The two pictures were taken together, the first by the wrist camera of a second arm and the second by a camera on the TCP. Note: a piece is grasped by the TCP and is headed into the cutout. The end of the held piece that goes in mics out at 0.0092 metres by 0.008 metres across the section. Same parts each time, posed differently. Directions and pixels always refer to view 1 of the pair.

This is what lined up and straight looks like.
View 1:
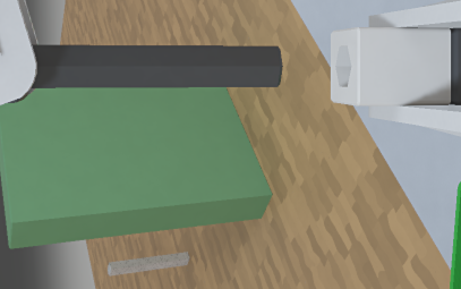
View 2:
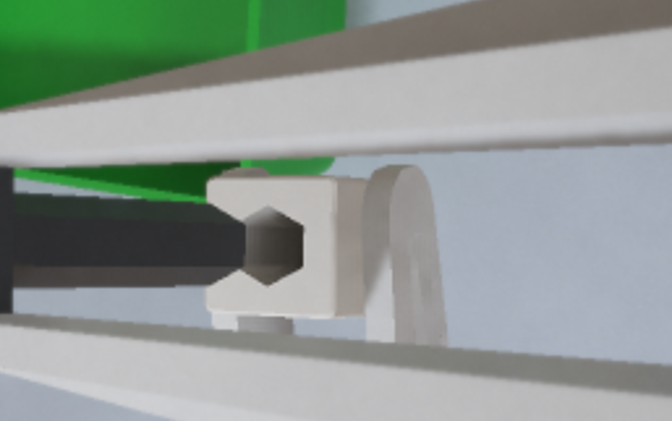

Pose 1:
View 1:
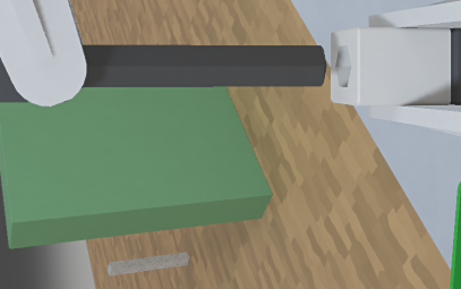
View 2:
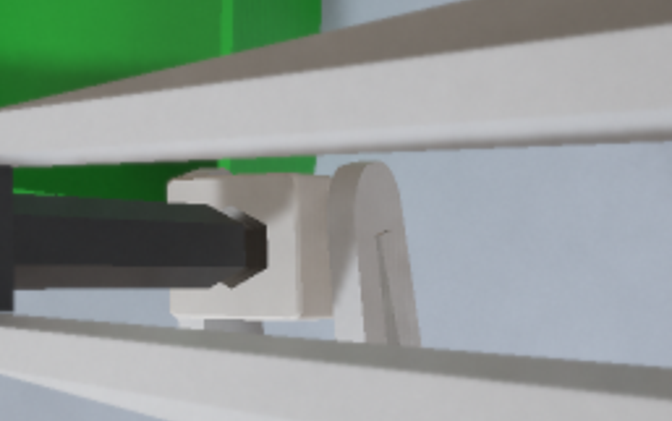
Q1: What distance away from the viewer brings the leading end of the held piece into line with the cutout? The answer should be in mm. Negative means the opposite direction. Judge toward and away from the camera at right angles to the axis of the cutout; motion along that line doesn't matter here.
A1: 0.0

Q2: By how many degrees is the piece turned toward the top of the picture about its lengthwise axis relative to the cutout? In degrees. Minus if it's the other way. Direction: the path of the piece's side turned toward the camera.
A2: 0

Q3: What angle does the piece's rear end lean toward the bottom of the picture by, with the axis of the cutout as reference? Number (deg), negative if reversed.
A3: 0
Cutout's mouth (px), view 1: (343, 66)
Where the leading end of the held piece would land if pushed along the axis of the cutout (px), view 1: (343, 66)

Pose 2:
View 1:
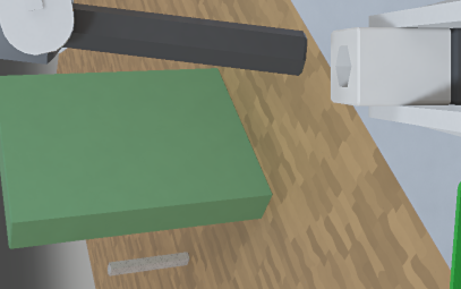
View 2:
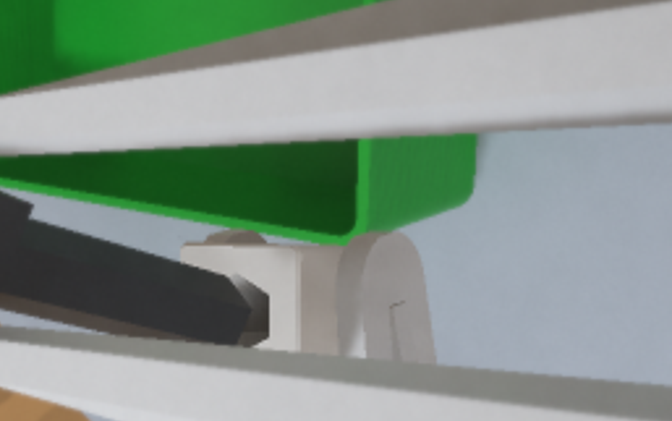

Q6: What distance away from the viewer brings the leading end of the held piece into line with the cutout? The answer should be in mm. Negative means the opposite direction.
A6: -0.1

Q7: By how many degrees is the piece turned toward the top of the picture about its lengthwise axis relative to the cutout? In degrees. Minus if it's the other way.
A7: -19

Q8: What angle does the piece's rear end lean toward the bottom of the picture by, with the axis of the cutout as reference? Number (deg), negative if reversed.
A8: -7
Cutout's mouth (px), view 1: (343, 66)
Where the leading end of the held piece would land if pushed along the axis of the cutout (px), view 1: (343, 53)

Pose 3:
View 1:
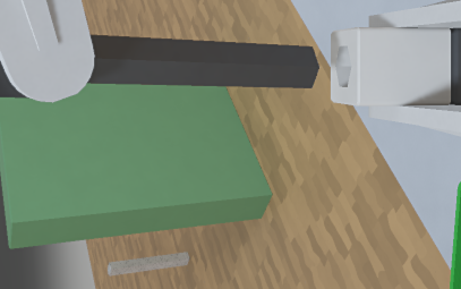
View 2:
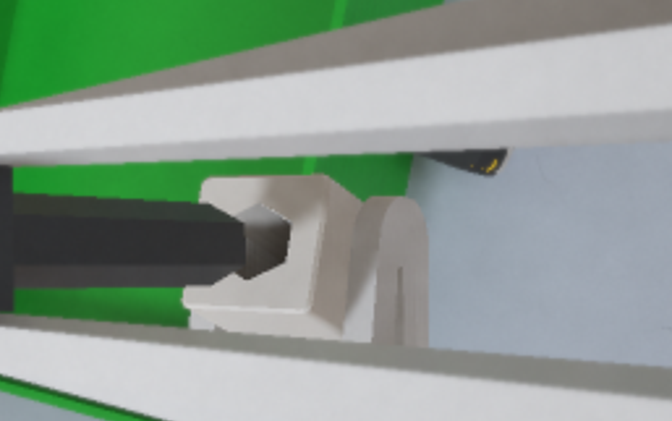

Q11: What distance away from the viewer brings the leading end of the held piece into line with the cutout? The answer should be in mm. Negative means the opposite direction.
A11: 3.1

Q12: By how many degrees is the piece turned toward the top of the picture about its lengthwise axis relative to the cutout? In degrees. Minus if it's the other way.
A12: 2

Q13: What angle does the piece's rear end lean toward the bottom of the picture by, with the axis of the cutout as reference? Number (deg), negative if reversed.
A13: -2
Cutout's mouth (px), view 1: (343, 66)
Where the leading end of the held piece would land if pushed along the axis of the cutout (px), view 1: (348, 67)

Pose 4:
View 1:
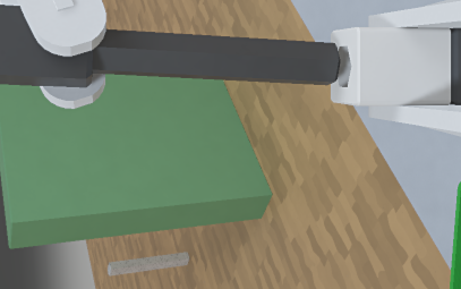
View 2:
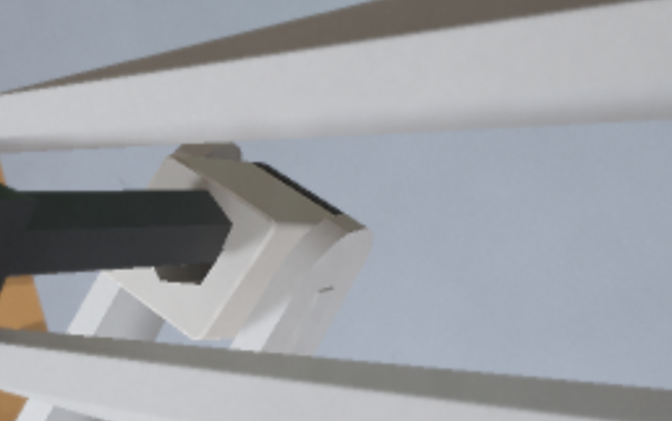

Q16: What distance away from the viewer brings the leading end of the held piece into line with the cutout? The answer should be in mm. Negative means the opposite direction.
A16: -2.8

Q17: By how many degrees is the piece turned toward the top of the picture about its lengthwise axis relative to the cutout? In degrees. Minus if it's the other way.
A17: 9

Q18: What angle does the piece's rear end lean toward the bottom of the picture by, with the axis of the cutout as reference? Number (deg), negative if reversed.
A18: -3
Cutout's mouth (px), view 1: (343, 66)
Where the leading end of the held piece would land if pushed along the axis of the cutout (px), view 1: (338, 64)
